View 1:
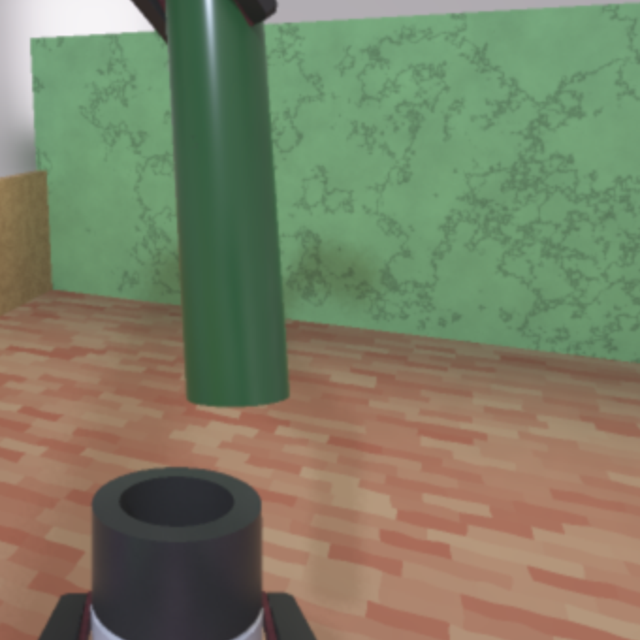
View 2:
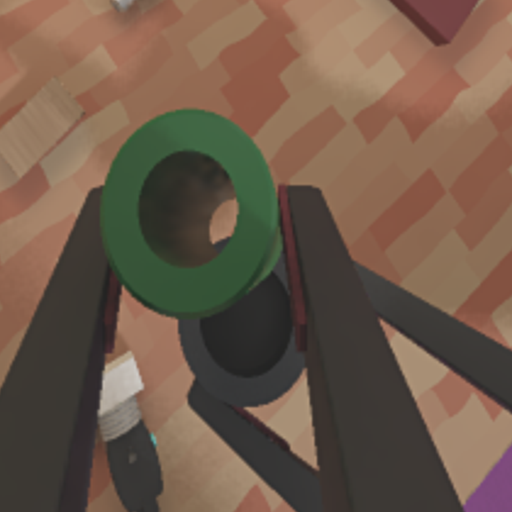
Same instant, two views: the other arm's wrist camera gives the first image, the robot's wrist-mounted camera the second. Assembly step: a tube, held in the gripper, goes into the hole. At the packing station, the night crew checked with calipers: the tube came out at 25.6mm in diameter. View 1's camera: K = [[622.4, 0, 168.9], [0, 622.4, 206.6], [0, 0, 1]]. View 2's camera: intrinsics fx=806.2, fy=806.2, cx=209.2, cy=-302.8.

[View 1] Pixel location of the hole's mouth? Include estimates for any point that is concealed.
[176, 499]
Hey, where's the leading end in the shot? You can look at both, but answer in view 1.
[237, 396]
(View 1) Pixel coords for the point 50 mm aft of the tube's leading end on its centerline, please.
[225, 195]
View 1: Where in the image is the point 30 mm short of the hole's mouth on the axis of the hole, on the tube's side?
[176, 365]
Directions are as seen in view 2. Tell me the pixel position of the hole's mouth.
[246, 316]
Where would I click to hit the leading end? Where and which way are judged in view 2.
[236, 230]
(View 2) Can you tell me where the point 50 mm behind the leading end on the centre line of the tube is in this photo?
[223, 224]
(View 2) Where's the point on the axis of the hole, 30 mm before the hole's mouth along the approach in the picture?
[251, 323]
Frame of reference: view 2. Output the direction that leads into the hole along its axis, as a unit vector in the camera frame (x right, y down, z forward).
[0.00, 0.57, 0.82]
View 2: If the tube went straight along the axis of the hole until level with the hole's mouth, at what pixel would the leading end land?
[234, 232]
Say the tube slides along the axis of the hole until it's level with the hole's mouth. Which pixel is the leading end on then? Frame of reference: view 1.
[238, 476]
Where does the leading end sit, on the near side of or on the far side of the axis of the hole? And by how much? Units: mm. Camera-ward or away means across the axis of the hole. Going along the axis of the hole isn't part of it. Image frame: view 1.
Far side, 13.4 mm
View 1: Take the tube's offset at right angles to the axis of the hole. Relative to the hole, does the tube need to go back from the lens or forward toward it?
Forward toward the lens, 13.4 mm.
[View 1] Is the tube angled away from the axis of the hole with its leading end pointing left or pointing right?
Right
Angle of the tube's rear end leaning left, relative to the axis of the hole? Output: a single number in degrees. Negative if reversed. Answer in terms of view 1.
+3
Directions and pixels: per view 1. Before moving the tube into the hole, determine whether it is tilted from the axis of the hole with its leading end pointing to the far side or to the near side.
Near side
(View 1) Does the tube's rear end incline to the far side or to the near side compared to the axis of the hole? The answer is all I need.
Far side
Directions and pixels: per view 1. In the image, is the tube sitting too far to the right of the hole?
Yes
